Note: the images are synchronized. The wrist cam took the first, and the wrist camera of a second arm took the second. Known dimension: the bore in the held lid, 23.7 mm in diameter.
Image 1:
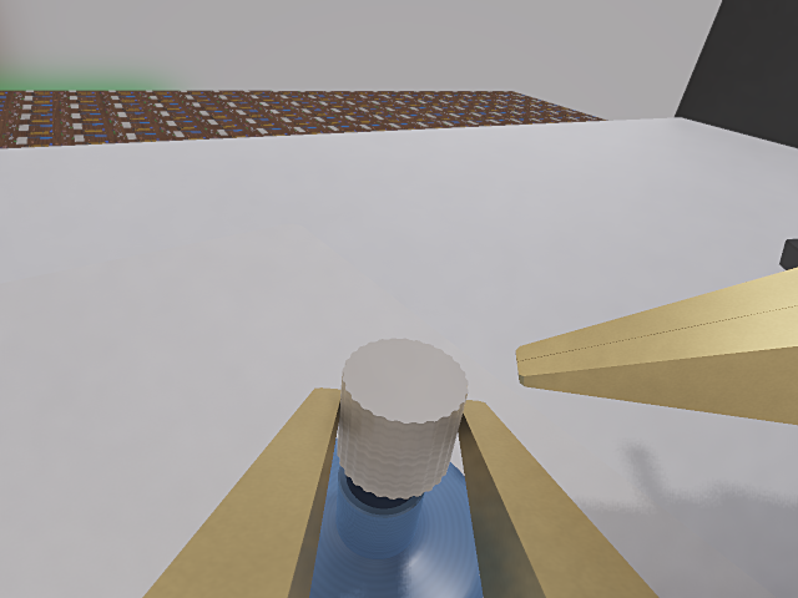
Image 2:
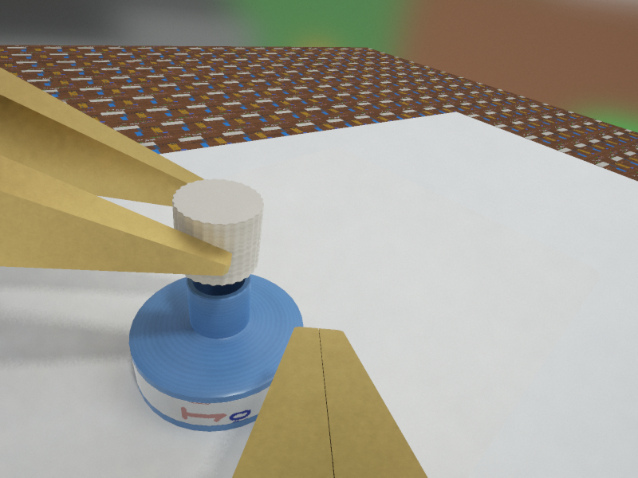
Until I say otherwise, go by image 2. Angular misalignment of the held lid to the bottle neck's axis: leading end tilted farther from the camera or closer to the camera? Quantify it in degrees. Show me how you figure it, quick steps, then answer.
Leading end at (218, 258)
20 mm back along its center line: (219, 208)
If it were straight, that would be at (216, 207)
The difference has a component of 0.7 px closer to the camera
At about 1.63 px/mm, that's 0.7 / 1.63 = 0.4 mm
Its top leans asin(0.4 / 20) = 1° that way, so its leading end points farther from the camera
Answer: 1 degree farther
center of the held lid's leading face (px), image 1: (393, 448)
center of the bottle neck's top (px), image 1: (382, 474)
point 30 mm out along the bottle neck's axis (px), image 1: (394, 389)
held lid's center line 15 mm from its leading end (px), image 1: (401, 403)
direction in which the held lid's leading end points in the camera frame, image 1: [-0.12, 0.85, 0.52]
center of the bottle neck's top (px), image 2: (219, 278)
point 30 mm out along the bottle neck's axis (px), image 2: (217, 205)
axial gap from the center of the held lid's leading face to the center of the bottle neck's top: 10.3 mm
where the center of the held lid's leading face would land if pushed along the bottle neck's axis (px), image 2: (218, 281)
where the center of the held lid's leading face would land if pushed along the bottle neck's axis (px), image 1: (389, 475)
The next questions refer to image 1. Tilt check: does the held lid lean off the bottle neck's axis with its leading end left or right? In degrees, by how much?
1 degree left
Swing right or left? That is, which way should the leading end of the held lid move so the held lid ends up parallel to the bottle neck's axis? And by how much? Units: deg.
1 degree right
